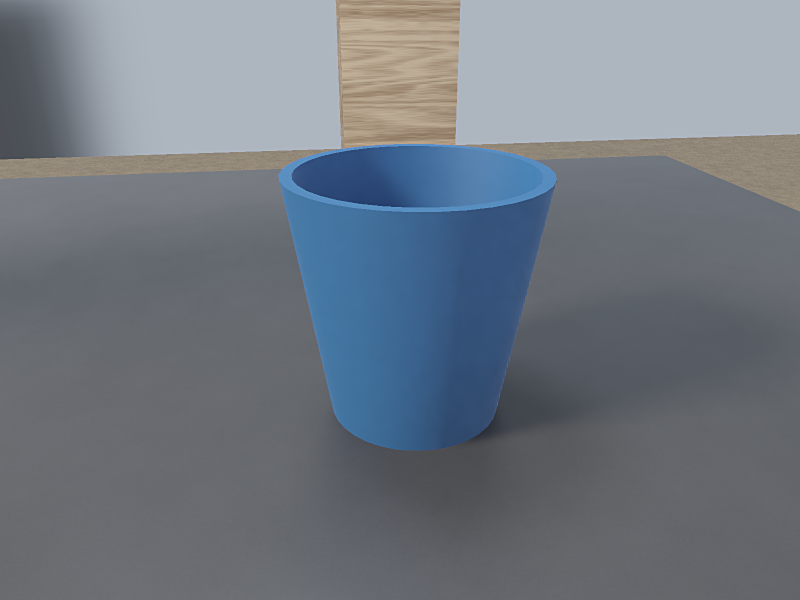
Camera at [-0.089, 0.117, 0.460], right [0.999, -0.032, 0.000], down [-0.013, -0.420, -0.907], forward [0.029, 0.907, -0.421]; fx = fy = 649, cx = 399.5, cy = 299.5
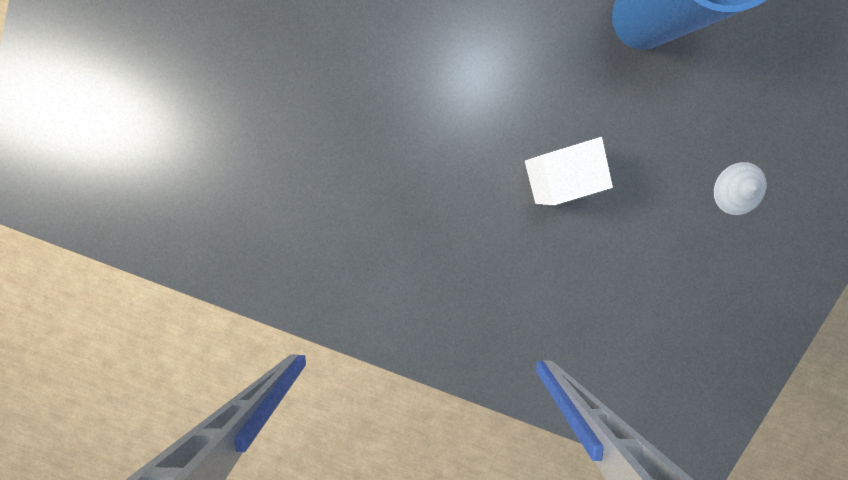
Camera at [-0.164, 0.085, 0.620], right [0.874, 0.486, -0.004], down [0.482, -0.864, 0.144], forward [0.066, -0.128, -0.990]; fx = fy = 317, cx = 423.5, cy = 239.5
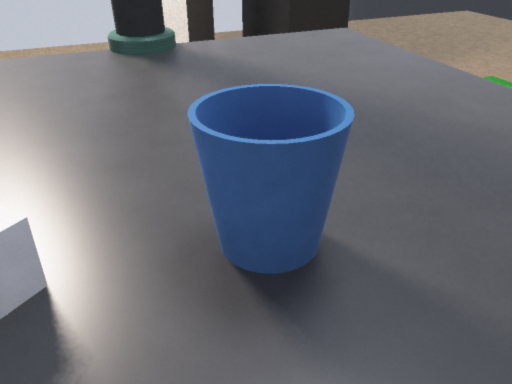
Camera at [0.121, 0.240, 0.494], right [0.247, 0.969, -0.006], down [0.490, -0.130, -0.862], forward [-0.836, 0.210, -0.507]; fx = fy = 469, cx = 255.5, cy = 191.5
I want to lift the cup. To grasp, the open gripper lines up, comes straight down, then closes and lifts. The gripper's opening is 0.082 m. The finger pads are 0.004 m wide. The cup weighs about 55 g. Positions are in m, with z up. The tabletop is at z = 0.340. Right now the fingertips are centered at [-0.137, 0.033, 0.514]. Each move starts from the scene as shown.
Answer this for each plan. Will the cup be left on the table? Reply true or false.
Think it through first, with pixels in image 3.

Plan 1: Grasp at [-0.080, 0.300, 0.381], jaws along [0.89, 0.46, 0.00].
Open fingertips: [223, 148] and [336, 205]
Their height above the table: 0.041 m
Way in: clear.
The fingers overlap it by 0.035 m from their tips.
Width at the pads: 0.076 m
Once gripped, the pads press on it head-on.
Weight: about 55 g
Center of mass: [269, 185], 0.003 m horizontally from the middle of where it's gripped
The pads can hold that.
Answer: false

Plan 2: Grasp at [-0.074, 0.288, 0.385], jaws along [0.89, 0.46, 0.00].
Open fingertips: [202, 148] and [315, 208]
Their height above the table: 0.045 m
Way in: clear.
The fingers overlap it by 0.031 m from their tips.
Width at the pads: 0.073 m
Once gripped, the pads press on it about 5° from head-on.
Weight: about 55 g
Center of mass: [269, 185], 0.011 m horizontally from the middle of where it's gripped
The pads can hold that.
Answer: false
